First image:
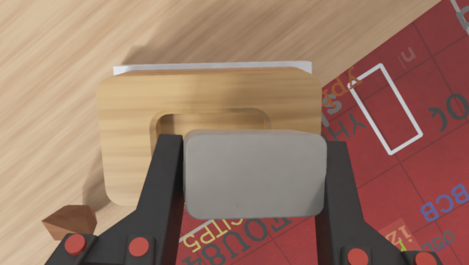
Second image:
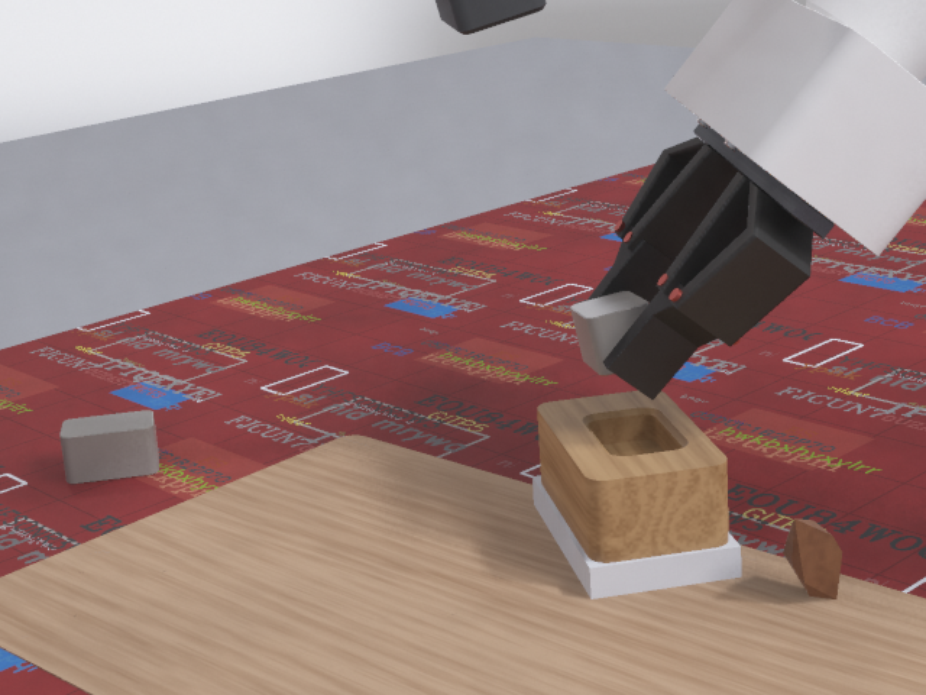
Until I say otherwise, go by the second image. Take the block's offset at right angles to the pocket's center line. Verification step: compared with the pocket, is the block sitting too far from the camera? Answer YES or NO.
YES
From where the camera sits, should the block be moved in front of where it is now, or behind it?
in front
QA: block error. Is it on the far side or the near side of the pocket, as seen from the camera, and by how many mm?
Far side, 11.0 mm
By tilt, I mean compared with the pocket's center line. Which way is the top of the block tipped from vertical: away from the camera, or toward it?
away
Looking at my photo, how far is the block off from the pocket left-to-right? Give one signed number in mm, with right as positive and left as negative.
-3.2 mm
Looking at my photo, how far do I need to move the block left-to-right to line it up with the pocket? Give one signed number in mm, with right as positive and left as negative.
+3.2 mm
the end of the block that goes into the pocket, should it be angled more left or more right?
left
